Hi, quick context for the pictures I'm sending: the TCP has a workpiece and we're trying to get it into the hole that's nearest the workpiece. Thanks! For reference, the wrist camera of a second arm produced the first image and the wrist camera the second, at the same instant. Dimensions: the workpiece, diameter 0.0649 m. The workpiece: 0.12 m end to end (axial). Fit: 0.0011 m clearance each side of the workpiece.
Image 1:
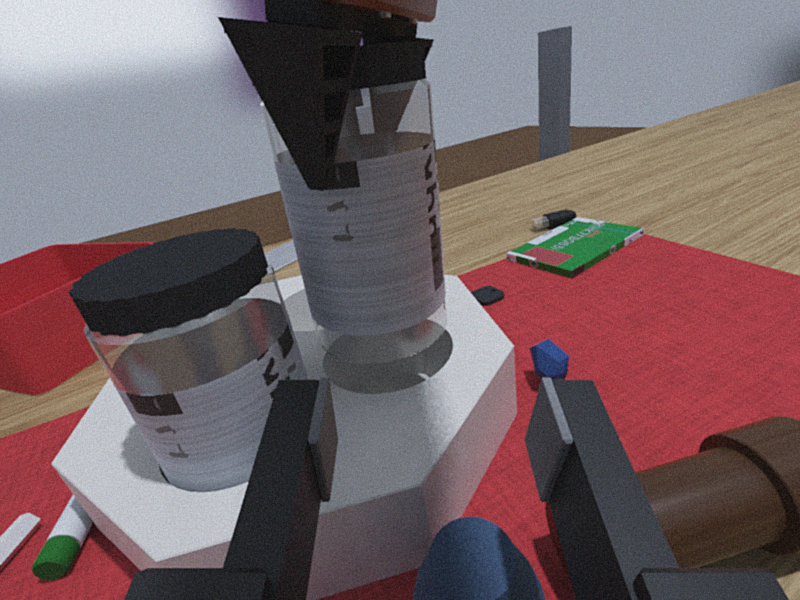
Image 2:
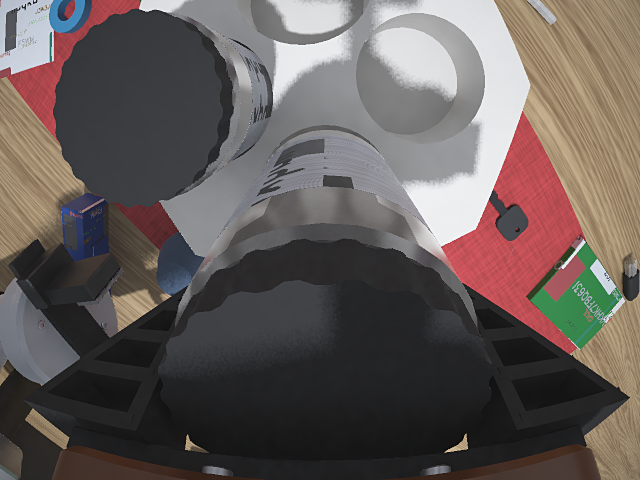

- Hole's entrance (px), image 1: (387, 349)
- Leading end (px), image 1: (382, 325)
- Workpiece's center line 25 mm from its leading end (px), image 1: (375, 280)
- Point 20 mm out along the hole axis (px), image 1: (380, 316)
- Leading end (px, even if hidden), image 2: (326, 197)
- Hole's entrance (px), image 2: (325, 190)
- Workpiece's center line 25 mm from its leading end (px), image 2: (326, 217)
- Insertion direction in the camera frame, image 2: [0.01, -0.39, 0.92]
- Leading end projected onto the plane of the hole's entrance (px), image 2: (326, 189)
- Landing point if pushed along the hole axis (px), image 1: (387, 349)

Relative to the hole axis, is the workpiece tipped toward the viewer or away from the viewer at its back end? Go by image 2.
Away

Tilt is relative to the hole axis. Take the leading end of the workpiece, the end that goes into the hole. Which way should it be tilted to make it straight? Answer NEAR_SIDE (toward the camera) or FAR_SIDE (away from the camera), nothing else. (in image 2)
FAR_SIDE

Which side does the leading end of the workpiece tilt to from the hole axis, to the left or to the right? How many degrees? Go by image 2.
0°

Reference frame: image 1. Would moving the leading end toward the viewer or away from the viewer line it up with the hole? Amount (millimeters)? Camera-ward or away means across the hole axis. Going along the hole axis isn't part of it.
0.6 mm toward
